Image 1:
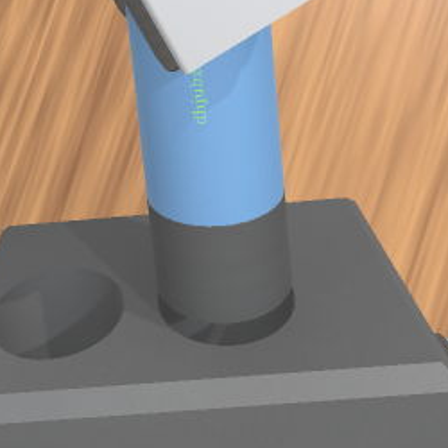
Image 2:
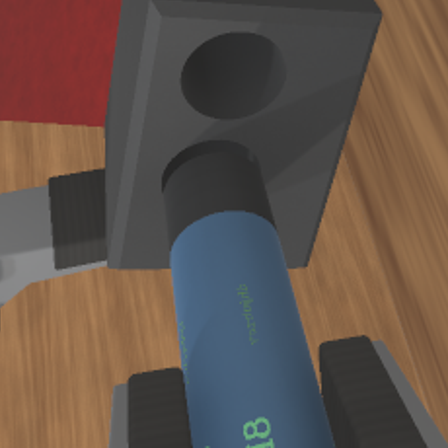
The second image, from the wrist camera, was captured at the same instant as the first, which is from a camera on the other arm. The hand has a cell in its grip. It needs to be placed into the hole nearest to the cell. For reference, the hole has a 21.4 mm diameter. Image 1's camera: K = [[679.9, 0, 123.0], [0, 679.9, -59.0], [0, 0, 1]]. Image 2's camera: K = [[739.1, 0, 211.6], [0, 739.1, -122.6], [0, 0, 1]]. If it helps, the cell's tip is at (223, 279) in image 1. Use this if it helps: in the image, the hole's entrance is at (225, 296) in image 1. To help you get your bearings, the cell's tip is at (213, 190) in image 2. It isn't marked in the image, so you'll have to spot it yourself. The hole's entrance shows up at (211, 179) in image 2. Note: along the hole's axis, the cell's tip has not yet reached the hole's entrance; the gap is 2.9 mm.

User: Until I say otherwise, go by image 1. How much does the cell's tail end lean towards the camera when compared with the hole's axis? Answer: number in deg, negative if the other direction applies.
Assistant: 0
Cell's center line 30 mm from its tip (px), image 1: (205, 95)
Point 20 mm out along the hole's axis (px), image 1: (213, 176)
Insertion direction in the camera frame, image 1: [0.11, 0.99, 0.13]
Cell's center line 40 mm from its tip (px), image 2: (250, 386)
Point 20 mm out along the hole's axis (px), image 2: (227, 261)
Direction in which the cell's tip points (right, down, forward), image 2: [-0.14, -0.39, 0.91]
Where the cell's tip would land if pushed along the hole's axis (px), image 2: (211, 179)
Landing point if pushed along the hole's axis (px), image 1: (224, 296)
